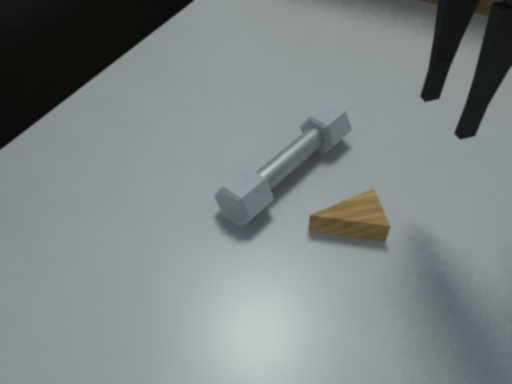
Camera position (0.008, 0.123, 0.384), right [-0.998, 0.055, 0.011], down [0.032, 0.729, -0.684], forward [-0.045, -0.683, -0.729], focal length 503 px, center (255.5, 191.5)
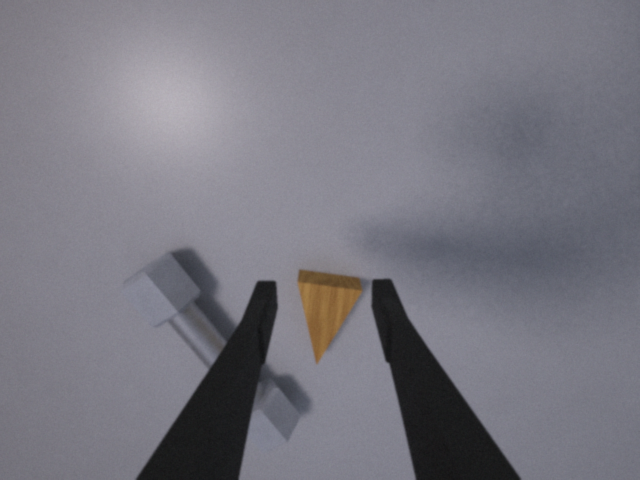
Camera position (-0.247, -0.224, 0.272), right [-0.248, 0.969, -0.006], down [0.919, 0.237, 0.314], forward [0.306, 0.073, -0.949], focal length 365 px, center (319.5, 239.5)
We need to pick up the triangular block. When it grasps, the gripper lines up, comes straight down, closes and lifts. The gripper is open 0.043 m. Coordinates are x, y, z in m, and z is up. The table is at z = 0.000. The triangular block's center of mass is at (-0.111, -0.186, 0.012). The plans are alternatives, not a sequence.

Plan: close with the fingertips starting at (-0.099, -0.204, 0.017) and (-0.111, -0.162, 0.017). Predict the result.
It's held firmly, and lifts cleanly.

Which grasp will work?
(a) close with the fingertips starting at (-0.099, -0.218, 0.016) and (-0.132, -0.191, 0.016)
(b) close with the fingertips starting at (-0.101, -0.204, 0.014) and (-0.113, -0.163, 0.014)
(b)

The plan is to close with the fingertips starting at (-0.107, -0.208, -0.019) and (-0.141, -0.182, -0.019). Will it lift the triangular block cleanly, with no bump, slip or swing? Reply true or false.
false

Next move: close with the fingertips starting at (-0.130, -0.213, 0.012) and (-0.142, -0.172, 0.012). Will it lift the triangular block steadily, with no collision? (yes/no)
no
